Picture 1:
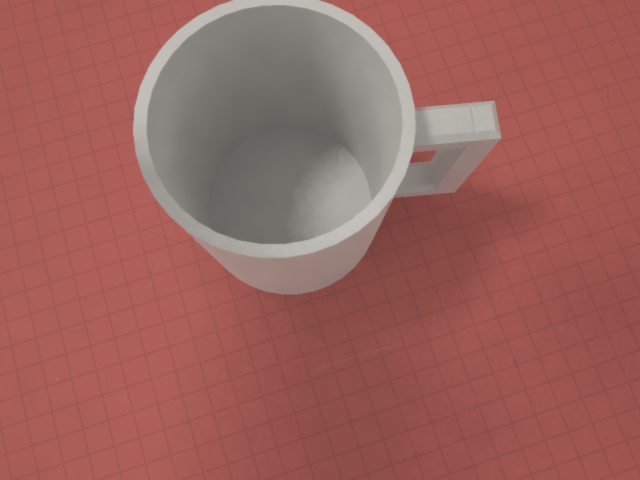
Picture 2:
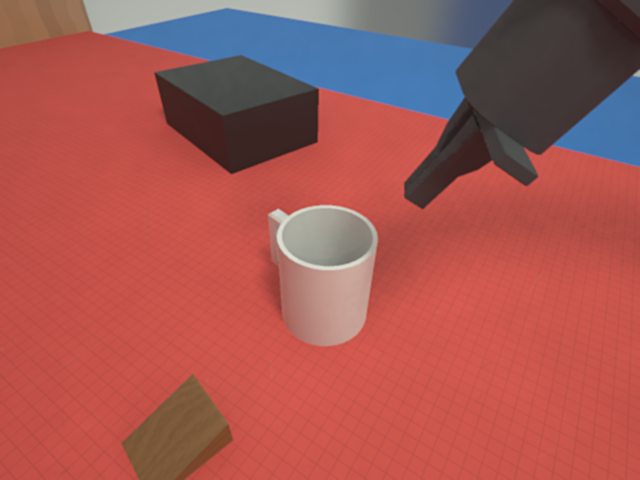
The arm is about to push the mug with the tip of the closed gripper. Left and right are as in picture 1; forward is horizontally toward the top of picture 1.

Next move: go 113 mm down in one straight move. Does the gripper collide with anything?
No
